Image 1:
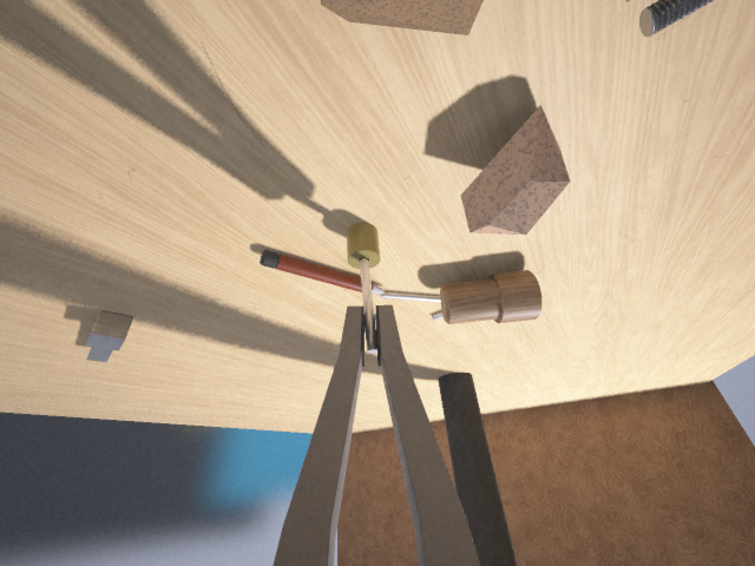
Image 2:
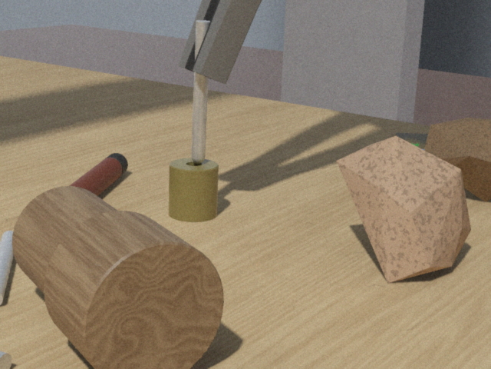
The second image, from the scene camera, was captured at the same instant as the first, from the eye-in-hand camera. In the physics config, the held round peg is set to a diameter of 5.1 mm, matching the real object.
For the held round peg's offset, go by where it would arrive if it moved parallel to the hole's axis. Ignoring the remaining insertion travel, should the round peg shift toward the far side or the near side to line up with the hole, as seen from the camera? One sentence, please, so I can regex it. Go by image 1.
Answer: It should shift toward the far side.
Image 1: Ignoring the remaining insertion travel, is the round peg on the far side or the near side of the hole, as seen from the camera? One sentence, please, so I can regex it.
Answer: It is on the near side.
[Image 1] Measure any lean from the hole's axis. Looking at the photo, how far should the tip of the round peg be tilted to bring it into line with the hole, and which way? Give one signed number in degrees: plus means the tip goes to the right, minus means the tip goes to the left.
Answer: 2°
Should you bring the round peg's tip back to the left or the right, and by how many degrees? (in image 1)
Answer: The right, 2°
